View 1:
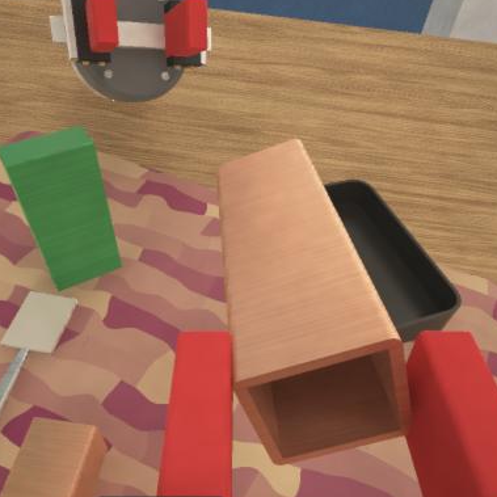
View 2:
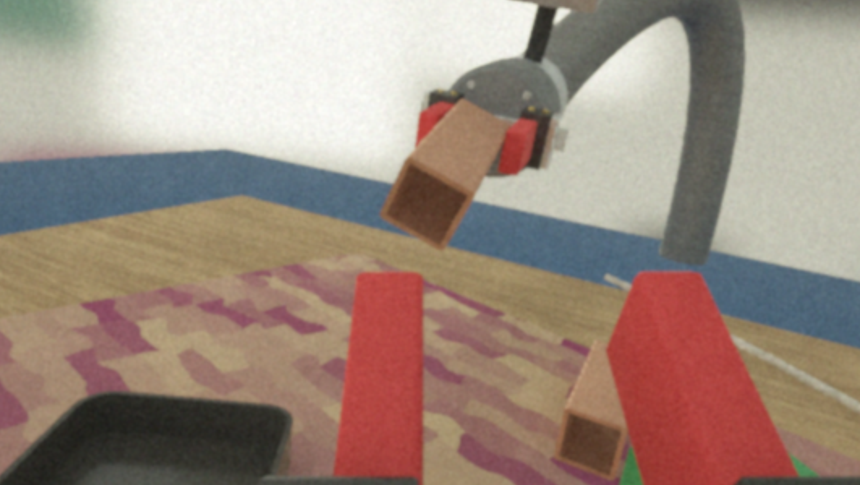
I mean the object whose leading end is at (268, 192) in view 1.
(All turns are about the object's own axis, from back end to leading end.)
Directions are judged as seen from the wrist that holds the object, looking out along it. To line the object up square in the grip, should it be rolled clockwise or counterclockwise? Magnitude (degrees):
Clockwise, 18 deg

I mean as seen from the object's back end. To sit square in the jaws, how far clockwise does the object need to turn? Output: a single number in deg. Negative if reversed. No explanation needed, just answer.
18

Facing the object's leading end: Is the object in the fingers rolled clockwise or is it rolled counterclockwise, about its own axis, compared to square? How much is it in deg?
Clockwise, 18 deg
